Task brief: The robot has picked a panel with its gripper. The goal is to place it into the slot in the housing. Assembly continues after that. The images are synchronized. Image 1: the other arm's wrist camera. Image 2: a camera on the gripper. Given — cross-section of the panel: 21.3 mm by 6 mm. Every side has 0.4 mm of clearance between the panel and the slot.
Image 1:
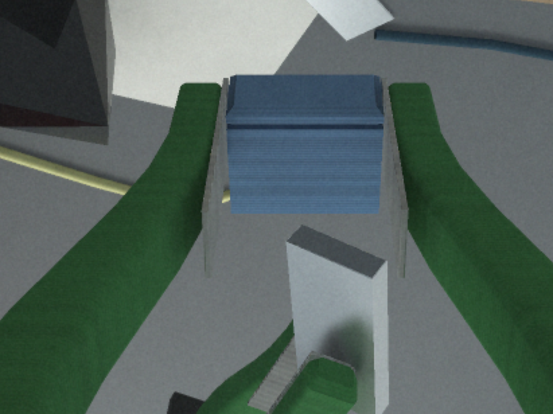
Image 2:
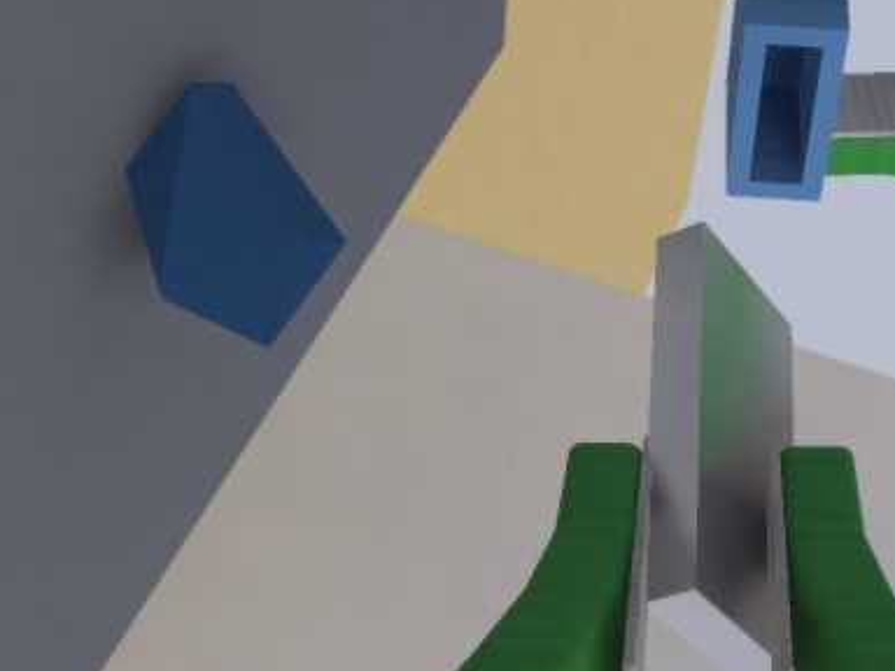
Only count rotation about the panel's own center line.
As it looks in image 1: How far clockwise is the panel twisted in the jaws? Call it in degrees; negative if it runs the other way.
30
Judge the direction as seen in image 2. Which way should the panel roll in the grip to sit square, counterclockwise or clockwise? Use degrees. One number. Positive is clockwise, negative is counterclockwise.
30
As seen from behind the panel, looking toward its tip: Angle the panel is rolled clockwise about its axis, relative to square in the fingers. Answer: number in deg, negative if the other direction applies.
-30
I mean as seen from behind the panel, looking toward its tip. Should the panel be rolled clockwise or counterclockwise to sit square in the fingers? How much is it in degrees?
30° clockwise
